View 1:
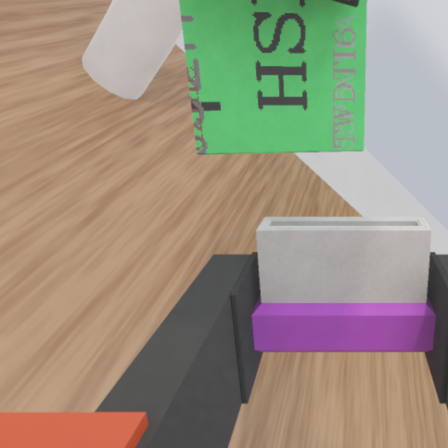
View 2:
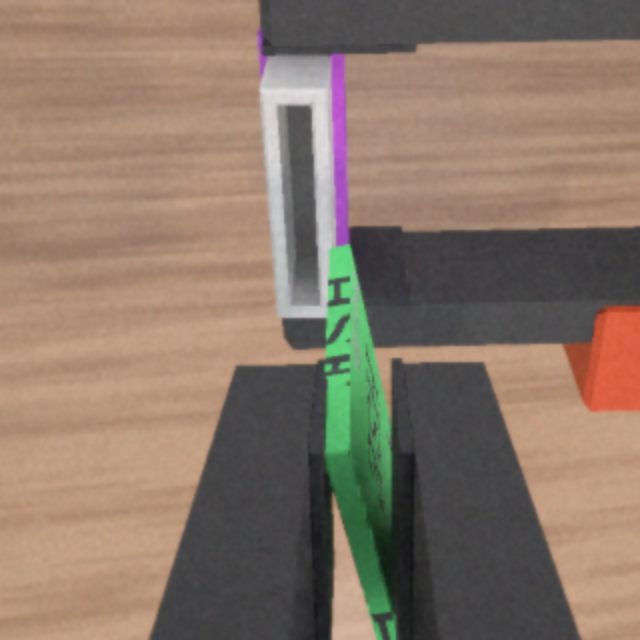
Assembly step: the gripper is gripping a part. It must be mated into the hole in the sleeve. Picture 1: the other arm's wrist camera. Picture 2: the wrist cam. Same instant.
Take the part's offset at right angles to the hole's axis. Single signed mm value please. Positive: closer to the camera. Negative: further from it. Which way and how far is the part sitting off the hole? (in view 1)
6.5
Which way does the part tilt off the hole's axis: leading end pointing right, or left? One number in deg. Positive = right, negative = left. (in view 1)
-0.2
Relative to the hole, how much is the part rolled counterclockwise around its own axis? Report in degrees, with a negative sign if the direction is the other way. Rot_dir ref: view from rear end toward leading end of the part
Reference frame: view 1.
+10.5
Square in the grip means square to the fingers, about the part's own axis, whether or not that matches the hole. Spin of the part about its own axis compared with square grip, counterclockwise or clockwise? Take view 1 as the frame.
counterclockwise
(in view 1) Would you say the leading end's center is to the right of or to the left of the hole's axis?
left
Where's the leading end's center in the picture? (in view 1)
(282, 152)
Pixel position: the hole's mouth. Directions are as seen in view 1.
(343, 222)
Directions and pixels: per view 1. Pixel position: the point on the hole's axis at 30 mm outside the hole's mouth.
(343, 27)
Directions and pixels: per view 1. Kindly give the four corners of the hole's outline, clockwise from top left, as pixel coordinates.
(271, 219), (416, 219), (419, 225), (267, 225)
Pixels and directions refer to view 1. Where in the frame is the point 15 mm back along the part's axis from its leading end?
(277, 38)
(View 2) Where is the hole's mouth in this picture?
(299, 214)
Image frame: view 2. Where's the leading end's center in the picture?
(362, 340)
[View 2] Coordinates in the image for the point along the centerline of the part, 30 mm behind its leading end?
(366, 543)
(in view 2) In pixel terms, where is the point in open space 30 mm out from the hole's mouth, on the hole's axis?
(281, 367)
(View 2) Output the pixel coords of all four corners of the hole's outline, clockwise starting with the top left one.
(276, 106), (311, 105), (320, 307), (289, 308)
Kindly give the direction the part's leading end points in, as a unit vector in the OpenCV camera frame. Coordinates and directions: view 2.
[-0.01, -0.58, 0.81]
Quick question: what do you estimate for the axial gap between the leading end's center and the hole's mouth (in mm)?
12.8 mm
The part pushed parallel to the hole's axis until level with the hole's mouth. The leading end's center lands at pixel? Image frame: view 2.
(362, 280)
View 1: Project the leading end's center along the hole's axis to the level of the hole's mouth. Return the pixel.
(286, 234)
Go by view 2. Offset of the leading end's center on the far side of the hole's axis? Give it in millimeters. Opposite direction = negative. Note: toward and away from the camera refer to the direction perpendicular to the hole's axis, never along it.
+8.4
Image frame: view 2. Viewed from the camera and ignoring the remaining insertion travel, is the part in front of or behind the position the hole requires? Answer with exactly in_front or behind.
behind
